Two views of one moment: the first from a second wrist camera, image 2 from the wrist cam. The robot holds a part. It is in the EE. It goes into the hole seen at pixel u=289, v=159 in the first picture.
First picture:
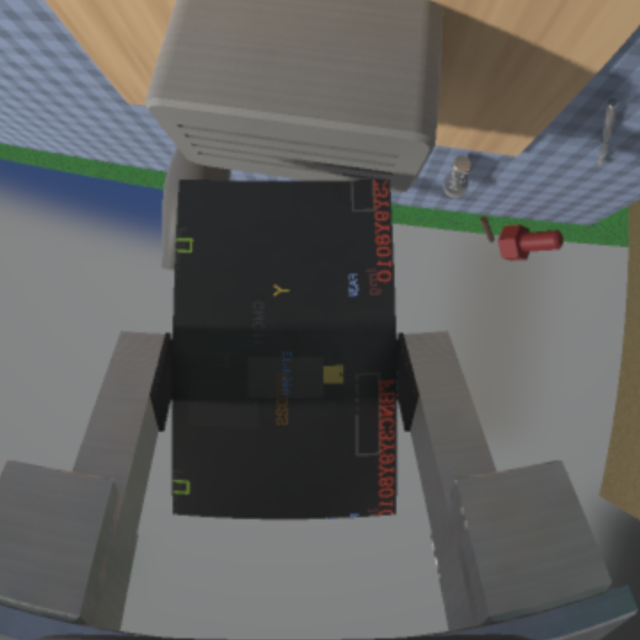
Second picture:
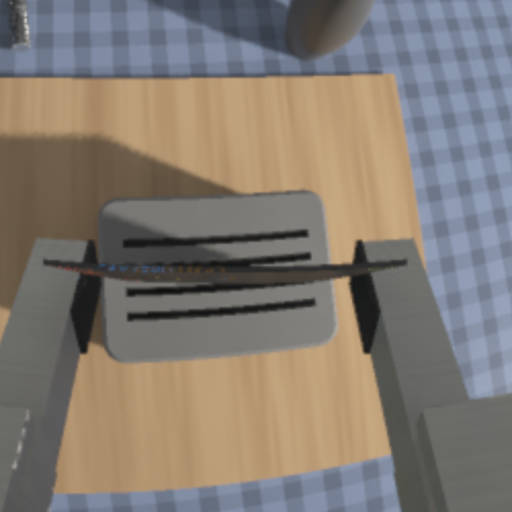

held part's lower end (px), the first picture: (284, 180)
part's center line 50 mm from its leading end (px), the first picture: (284, 381)
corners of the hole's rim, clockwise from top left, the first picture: (190, 143), (393, 172), (392, 175), (192, 146)
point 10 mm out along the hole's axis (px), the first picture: (283, 195)
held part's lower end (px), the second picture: (225, 282)
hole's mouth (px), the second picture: (220, 263)
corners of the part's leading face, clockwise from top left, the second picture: (133, 278), (316, 278), (316, 281), (133, 281)
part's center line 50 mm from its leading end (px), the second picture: (225, 276)
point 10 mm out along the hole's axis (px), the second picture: (226, 261)
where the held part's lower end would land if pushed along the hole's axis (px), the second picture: (220, 283)
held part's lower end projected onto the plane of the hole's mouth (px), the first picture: (289, 152)
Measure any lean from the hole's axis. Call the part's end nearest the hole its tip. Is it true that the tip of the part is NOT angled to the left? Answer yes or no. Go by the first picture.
no
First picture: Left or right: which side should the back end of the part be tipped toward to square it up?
Left
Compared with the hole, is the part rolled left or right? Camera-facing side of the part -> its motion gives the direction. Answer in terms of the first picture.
right
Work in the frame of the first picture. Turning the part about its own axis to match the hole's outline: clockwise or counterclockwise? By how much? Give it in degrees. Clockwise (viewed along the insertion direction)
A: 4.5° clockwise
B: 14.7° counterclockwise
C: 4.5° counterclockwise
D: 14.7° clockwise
C
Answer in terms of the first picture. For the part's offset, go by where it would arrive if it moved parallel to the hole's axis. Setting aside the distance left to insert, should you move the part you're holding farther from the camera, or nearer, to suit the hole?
Farther
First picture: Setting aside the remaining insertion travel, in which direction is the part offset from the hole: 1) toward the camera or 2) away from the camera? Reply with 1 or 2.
1
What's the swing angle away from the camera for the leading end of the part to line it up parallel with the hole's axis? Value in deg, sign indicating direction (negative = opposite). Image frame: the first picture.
-1.2
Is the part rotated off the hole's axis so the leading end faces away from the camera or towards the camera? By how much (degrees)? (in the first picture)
away, 1.2°
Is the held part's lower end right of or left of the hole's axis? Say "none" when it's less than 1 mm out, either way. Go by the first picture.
none
